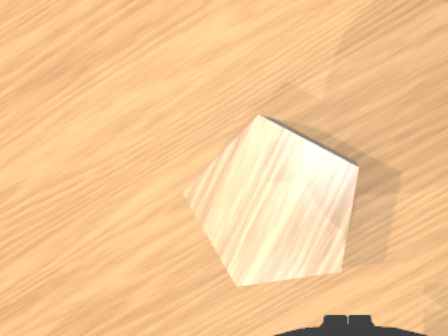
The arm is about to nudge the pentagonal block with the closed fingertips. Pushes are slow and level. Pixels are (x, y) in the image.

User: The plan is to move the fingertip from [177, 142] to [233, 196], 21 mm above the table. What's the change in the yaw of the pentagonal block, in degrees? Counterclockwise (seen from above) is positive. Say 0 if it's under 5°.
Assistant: 12
